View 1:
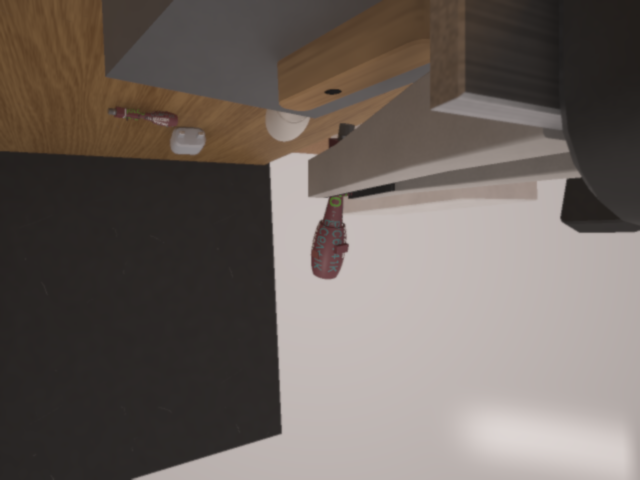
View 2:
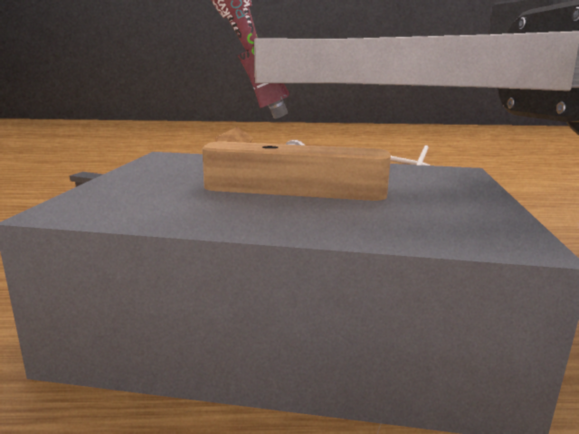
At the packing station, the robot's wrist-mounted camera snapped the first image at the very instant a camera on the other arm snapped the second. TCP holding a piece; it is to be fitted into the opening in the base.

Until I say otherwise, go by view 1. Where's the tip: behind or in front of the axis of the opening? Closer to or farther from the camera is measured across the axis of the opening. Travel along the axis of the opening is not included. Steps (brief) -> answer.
View 1: tip at (347, 124), opening at (333, 91)
View 2: tip at (281, 115), opening at (270, 147)
Let g be the gap along the axis, d the offset away from view 1's camera, and s the offset to the right in view 1
s ≈ 5.3 mm
In view 1 it looks 12.7 mm out along the axis: 0.95 g + 0.32 d = 12.7
In view 2 it looks 4.5 mm across the axis (right is positive): -0.83 d + 0.56 s = 4.5
Solving: g = 14.0 mm, d = -1.8 mm
Answer: In front
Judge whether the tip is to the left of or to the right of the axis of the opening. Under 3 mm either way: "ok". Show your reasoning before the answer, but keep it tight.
Tip at (347, 124), opening at (333, 91)
Gap along the axis ≈ 14.1 mm
Pushed straight in, it lands at (345, 89)
Its miss has a component of 12.9 px to the right
Scale that way ≈ 2.46 px/mm
Offset = 12.9 / 2.46 = 5.2 mm
Answer: Right
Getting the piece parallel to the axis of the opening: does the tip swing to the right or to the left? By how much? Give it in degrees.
Left, 11°
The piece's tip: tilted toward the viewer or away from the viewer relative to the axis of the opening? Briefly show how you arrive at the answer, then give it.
If it were straight, the piece would be seen about 75° from end-on
It's seen about 96° from end-on
Its back end leans 96 - 75 = 21° away from the viewer, so its tip points toward the viewer
Answer: Toward
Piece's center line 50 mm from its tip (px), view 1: (330, 237)
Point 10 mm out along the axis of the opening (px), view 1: (334, 116)
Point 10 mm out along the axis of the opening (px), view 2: (270, 124)
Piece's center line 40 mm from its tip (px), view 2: (241, 19)
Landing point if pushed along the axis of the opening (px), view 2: (280, 148)
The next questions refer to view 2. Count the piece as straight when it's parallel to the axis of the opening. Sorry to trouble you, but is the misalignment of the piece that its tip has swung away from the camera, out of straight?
Yes
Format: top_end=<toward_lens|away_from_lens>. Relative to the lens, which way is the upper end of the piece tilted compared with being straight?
top_end=toward_lens
